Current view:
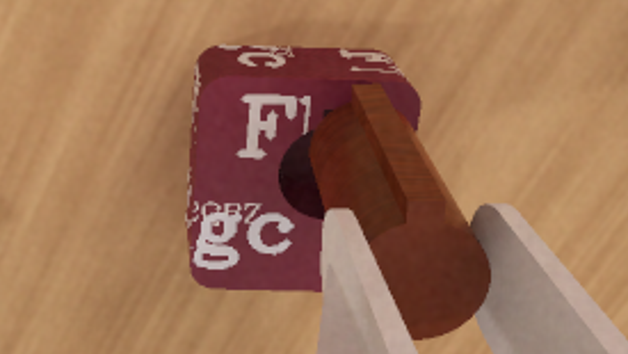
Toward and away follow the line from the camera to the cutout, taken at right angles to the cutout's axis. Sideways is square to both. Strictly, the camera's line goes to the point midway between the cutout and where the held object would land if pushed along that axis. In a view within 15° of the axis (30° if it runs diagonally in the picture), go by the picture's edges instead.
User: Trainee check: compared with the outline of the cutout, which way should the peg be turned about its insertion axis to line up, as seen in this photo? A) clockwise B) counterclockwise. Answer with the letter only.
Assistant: A
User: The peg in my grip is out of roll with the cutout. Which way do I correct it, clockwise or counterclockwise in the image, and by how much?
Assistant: Clockwise, by 4°.
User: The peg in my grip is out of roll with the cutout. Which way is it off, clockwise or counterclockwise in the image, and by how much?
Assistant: Counterclockwise, by 4°.
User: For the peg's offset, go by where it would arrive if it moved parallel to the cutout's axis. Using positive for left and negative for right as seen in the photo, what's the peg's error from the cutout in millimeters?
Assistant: -8.1 mm
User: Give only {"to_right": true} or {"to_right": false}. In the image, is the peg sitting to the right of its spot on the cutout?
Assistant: {"to_right": true}
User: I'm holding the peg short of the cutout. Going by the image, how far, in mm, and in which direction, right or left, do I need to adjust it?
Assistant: 8.1 mm, left
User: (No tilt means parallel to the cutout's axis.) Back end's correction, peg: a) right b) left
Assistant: a
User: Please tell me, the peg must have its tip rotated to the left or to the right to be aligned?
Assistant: To the left.
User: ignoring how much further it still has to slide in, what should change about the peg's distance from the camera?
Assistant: make it farther
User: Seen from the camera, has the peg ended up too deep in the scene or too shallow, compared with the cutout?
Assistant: Too shallow
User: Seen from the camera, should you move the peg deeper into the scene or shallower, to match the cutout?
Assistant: Deeper
